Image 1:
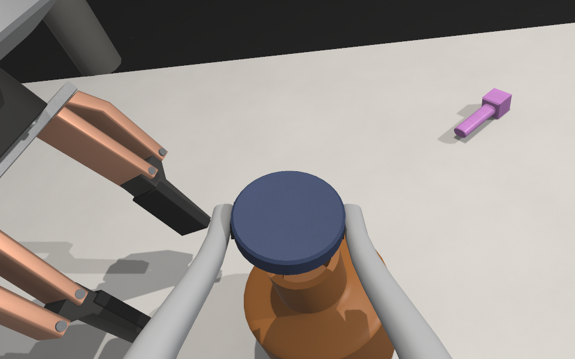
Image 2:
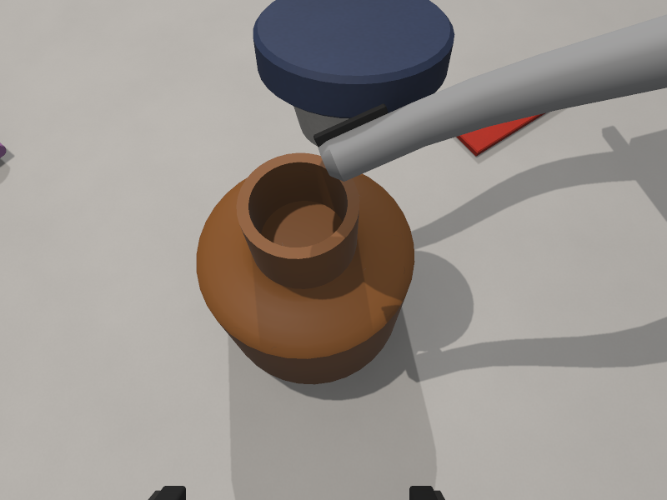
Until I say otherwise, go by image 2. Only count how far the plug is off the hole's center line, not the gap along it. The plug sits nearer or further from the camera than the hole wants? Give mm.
Further, 4.2 mm.

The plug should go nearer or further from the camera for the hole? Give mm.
Nearer, 4.2 mm.

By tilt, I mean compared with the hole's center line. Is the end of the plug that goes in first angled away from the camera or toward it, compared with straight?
toward

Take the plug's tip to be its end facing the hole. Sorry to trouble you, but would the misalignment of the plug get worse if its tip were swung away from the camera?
No

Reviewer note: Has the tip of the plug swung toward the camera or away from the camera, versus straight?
The tip has swung 12.5° toward the camera.

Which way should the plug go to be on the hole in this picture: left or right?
left

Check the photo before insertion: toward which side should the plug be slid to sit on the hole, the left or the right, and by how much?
The left, 14.8 mm
